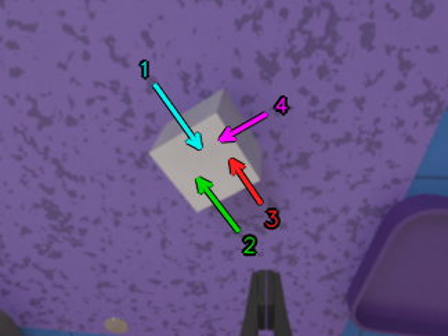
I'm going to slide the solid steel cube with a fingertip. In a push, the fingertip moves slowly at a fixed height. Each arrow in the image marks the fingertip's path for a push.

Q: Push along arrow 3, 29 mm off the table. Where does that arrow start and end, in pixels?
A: From (260, 202) to (231, 160)

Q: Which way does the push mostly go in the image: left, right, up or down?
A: up

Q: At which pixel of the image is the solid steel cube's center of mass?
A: (210, 150)

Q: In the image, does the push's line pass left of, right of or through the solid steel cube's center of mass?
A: Right of it

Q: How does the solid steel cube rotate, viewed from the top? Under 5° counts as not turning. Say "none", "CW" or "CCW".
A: CCW
